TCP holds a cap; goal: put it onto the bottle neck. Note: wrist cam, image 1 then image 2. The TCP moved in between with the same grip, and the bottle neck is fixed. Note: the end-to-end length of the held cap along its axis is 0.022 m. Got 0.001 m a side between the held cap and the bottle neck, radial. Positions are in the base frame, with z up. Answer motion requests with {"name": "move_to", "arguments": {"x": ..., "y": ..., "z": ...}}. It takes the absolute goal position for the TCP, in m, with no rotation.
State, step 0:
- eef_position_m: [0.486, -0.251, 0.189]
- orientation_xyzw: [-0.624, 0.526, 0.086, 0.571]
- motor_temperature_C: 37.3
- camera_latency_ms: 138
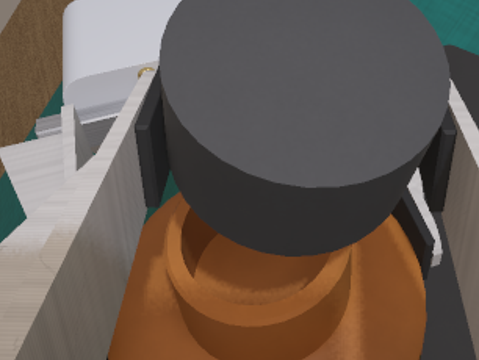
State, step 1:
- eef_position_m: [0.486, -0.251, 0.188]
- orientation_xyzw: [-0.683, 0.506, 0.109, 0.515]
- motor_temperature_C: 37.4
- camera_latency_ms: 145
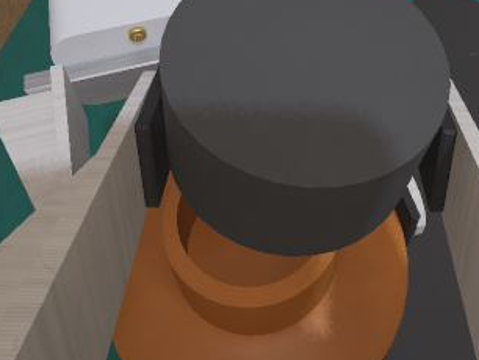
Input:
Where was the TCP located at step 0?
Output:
[0.486, -0.251, 0.189]

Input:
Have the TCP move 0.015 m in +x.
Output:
{"name": "move_to", "arguments": {"x": 0.501, "y": -0.251, "z": 0.188}}
